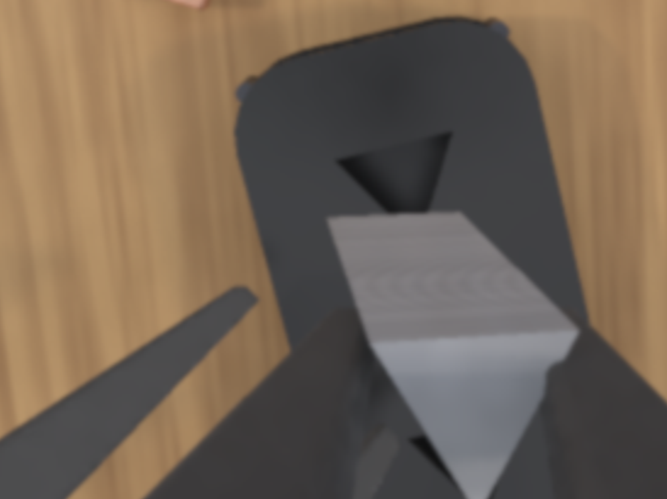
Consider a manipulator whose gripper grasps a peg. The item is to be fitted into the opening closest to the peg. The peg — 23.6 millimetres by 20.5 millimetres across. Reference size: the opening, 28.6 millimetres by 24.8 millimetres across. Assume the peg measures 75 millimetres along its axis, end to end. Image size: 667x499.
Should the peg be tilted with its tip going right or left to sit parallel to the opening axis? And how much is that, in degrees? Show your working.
Tip at (394, 253)
50 mm back along its center line: (440, 333)
If it were straight, that would be at (399, 359)
The difference has a component of 41.5 px right
At about 7.51 px/mm, that's 41.5 / 7.51 = 5.5 mm
Its back end leans asin(5.5 / 50) = 6° that way, so its tip points left
So: right, 6 deg
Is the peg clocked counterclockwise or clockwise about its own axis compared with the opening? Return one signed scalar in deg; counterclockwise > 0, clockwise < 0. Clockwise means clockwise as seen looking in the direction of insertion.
-13
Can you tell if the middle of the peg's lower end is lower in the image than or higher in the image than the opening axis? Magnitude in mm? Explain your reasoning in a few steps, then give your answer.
Tip at (394, 253), opening at (402, 179)
Gap along the axis ≈ 64.2 mm
Pushed straight in, it lands at (391, 175)
Its miss has a component of 4.1 px up in the image
Scale that way ≈ 4.19 px/mm
Offset = 4.1 / 4.19 = 1.0 mm
So: higher, 1.0 mm
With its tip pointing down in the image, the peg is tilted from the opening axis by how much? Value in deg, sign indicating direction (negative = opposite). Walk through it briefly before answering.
Tip at (394, 253)
50 mm back along its center line: (440, 333)
If it were straight, that would be at (399, 359)
The difference has a component of 24.2 px up in the image
At about 7.18 px/mm, that's 24.2 / 7.18 = 3.4 mm
Its back end leans asin(3.4 / 50) = 4° that way, so its tip points down in the image
So: +4
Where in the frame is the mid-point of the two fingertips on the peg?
(453, 332)
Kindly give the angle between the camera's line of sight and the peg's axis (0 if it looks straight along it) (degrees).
14 deg
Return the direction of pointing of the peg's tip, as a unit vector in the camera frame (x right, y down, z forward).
[-0.17, -0.08, 0.98]
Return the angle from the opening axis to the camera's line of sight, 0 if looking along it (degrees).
13 deg
